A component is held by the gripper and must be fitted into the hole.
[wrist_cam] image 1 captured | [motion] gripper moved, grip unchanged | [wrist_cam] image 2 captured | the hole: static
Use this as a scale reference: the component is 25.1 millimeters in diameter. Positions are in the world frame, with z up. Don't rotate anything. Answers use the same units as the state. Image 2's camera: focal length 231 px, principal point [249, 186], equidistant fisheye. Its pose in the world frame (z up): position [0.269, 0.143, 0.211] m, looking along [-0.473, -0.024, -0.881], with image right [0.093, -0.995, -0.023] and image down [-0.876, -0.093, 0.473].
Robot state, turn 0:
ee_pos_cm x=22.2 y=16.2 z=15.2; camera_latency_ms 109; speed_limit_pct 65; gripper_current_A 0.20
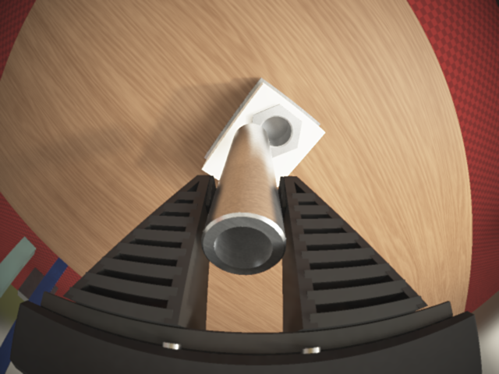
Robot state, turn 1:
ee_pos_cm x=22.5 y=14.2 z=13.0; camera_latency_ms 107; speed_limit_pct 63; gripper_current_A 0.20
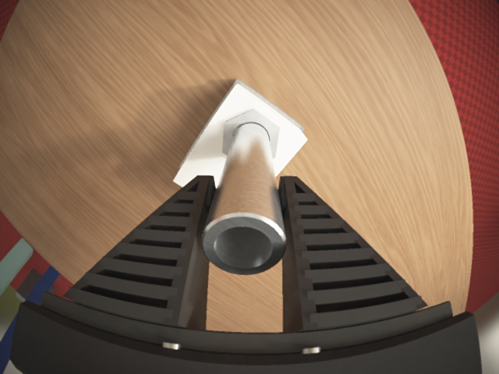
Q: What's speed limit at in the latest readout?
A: 63%
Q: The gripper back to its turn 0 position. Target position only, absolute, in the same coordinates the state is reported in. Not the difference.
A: x=22.2 y=16.2 z=15.2
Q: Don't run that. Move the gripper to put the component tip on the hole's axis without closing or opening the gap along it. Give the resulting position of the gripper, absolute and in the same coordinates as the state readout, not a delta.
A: x=22.4 y=14.2 z=13.0
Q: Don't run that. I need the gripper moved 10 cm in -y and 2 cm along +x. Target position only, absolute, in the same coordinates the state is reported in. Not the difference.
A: x=24.5 y=4.2 z=13.0
